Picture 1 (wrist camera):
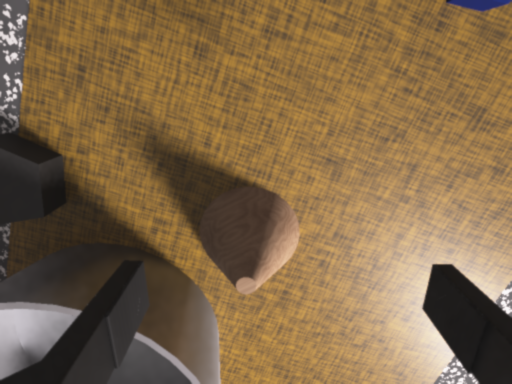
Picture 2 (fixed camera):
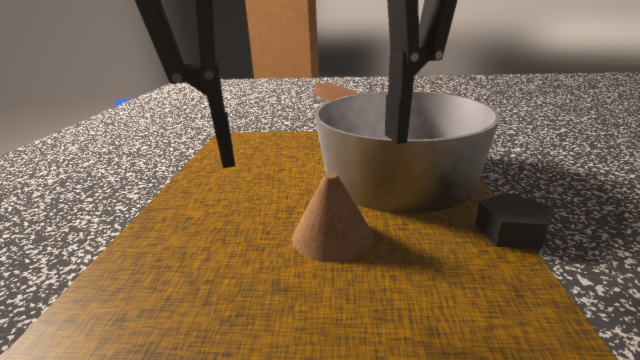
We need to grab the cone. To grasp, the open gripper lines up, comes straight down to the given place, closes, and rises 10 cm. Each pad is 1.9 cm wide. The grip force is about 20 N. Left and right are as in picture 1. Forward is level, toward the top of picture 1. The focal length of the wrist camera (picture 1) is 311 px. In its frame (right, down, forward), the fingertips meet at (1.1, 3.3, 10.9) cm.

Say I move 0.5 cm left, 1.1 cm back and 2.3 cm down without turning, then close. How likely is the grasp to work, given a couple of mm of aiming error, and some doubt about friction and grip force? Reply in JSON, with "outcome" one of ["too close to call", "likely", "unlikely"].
{"outcome": "unlikely"}

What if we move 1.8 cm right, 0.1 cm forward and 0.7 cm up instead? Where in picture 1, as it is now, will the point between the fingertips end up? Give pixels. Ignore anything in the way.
(342, 296)

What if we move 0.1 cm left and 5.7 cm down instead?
(276, 216)

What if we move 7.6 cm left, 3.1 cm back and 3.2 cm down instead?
(120, 295)

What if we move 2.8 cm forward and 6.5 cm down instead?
(277, 161)

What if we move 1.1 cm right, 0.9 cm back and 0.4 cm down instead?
(314, 299)

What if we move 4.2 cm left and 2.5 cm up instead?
(141, 340)

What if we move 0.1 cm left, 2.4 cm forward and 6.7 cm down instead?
(275, 166)
